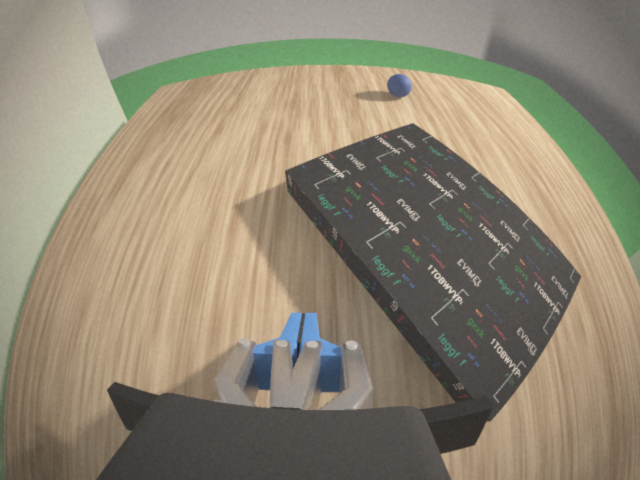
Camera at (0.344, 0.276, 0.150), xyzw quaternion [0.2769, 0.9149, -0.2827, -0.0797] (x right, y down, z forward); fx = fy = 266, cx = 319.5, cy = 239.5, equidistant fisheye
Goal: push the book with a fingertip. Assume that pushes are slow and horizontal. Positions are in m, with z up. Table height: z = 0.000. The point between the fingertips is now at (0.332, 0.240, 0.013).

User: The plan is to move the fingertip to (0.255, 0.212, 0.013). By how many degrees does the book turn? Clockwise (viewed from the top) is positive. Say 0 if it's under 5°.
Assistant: 15
